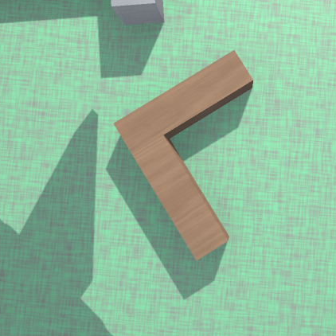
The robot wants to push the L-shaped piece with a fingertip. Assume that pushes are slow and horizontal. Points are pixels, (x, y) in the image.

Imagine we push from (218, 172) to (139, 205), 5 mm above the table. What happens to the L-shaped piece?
It slides, and turns clockwise by about 35° (seen from above).
